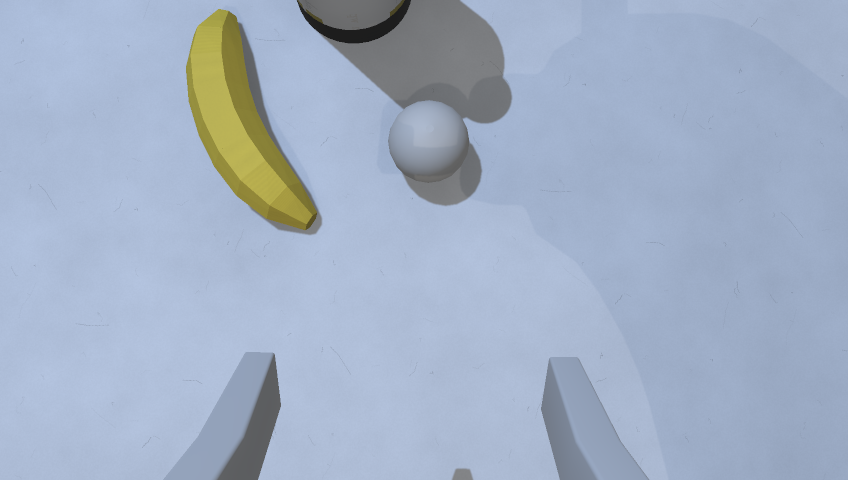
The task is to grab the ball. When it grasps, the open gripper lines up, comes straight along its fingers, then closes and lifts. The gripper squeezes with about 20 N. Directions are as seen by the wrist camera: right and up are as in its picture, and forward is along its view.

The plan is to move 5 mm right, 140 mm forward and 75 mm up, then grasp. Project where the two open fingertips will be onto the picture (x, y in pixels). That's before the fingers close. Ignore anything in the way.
(363, 152) and (492, 155)

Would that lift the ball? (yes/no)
no

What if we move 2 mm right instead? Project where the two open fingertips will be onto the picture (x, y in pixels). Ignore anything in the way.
(286, 380) and (552, 384)

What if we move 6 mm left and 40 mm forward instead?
(292, 347) and (496, 350)
